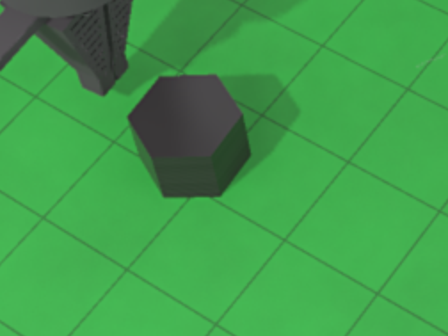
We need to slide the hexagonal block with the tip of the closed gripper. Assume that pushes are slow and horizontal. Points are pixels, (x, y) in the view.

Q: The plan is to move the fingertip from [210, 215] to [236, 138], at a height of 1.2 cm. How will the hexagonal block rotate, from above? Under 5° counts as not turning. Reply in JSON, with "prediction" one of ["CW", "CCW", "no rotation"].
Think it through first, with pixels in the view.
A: In the view, it goes mostly up.
The center of mass is at [190, 136]. Projected to the push's height, it's at [191, 141].
The push's line passes right of the center of mass.
Pushing up, right of the center of mass, turns it counterclockwise.
Answer: {"prediction": "CCW"}
